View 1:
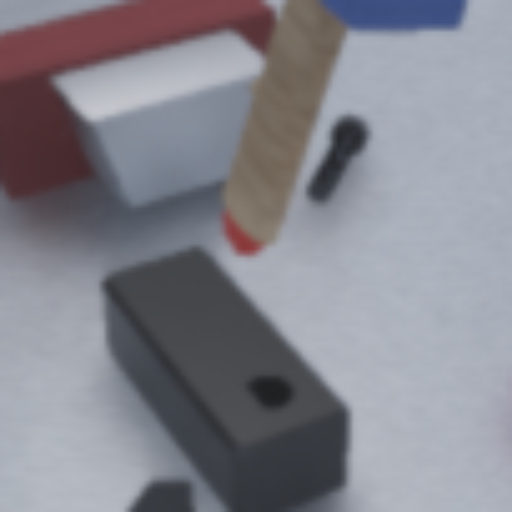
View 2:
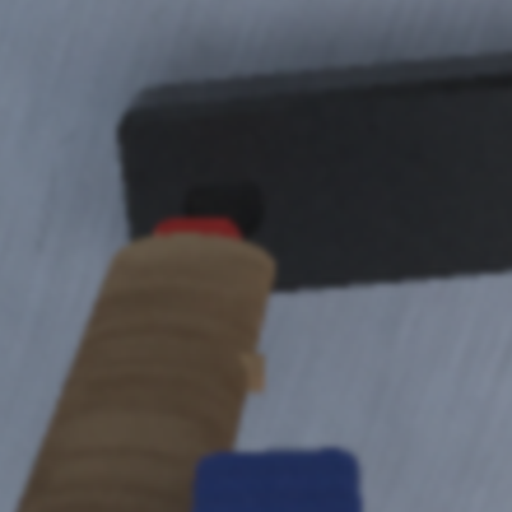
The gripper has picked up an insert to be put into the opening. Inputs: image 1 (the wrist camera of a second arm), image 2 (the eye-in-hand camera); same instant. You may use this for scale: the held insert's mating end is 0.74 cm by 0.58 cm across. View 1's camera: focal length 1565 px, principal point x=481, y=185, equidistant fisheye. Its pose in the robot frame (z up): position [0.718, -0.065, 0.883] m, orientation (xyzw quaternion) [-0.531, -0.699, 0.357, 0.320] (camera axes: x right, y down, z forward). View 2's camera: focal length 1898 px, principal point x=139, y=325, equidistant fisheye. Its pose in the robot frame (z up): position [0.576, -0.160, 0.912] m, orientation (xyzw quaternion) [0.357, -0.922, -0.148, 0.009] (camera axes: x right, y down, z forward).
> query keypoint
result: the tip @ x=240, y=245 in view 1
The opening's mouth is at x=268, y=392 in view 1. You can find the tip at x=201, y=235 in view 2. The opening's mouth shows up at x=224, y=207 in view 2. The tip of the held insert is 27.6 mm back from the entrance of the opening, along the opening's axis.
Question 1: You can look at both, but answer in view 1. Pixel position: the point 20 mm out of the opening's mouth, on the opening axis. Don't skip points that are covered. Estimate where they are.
x=266, y=281

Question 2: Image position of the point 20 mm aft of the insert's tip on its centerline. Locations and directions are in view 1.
x=280, y=119

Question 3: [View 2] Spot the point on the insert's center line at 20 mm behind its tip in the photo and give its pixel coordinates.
x=161, y=367

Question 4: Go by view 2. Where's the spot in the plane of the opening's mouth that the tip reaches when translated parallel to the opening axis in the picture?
x=218, y=168

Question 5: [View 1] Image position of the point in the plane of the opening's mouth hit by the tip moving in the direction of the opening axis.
x=245, y=401

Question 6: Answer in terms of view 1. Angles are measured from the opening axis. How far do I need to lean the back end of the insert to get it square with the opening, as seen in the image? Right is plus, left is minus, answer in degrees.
-16°

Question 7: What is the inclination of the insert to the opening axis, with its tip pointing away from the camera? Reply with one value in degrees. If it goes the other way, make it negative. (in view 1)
-1

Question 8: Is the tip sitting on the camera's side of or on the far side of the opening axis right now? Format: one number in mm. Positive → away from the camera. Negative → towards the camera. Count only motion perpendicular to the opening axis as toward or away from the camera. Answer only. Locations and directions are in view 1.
-1.9

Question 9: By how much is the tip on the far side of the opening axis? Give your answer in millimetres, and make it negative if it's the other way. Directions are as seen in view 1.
-1.9
